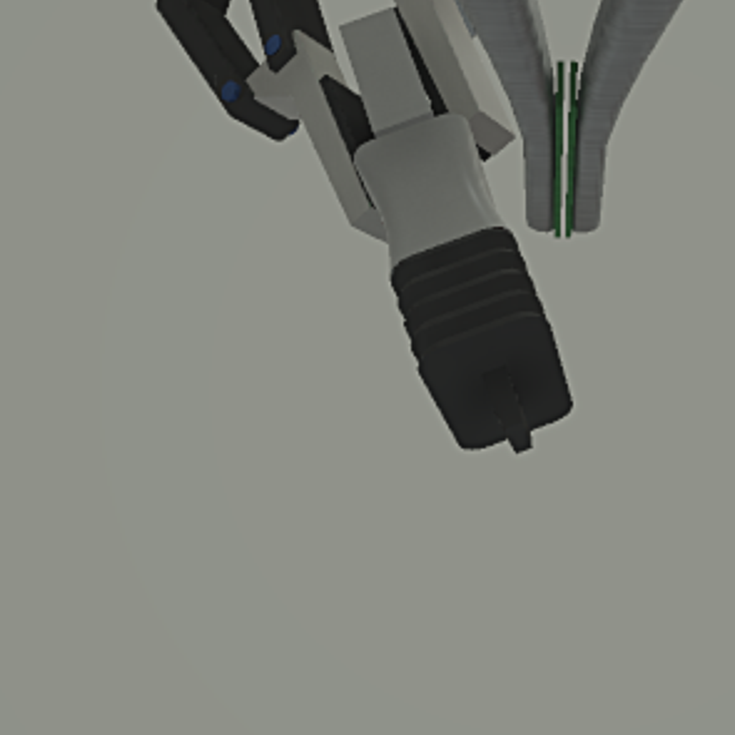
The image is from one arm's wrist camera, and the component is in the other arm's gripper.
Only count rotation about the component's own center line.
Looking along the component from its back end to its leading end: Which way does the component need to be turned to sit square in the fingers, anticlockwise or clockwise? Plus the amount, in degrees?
27 degrees clockwise
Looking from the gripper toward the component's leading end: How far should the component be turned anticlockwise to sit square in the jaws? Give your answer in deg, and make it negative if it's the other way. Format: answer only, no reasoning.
-27
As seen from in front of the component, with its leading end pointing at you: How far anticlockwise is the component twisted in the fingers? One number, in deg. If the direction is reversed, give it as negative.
-27
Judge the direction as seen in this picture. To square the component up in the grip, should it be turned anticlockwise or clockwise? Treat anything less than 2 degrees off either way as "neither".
anticlockwise
